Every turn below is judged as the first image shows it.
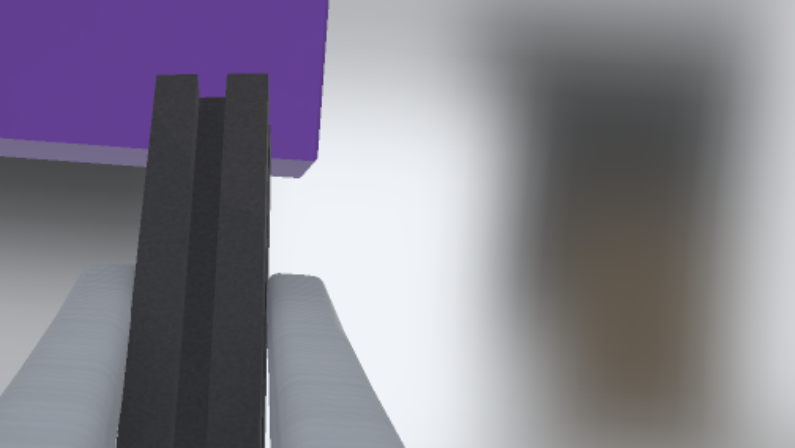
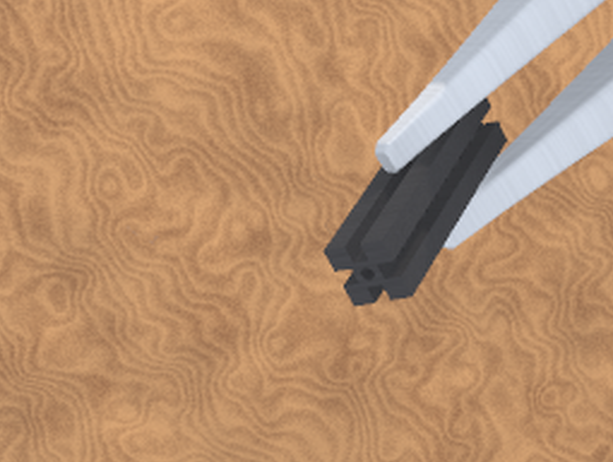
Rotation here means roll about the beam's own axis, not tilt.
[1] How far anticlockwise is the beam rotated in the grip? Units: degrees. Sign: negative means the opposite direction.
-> 6.0

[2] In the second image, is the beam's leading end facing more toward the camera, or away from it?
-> Toward
